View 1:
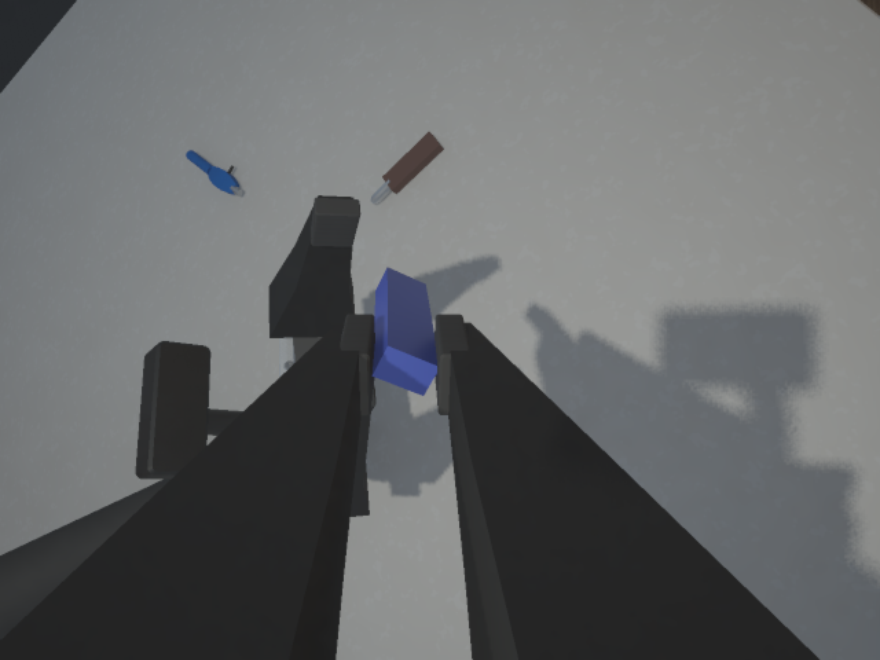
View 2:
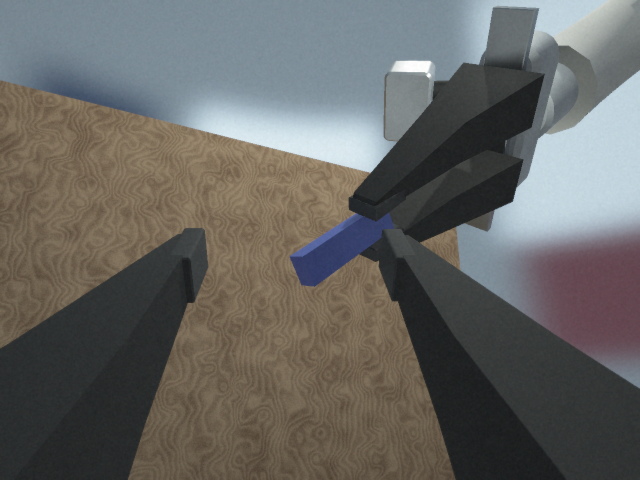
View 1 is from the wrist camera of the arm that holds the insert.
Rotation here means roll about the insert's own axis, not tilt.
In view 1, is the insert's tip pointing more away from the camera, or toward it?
Away
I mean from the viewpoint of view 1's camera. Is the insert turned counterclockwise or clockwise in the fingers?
Clockwise
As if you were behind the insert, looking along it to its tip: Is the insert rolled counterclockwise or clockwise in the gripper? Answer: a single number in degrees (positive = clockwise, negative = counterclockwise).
+26
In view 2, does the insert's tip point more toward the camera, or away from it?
Toward
